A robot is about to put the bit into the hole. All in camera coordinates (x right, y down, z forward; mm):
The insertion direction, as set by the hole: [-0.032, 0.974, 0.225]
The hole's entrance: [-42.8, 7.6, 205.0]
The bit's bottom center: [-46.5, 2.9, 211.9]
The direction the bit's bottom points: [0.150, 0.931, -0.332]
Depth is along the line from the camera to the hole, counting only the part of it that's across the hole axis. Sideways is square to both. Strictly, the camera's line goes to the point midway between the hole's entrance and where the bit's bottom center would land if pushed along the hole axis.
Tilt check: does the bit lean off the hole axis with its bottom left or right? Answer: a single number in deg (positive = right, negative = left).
4
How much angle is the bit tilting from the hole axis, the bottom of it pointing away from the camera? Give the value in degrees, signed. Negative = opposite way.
-34
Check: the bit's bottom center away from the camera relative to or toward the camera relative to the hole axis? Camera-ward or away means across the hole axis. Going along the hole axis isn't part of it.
away
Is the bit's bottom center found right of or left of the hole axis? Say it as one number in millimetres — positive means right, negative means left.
-2.1
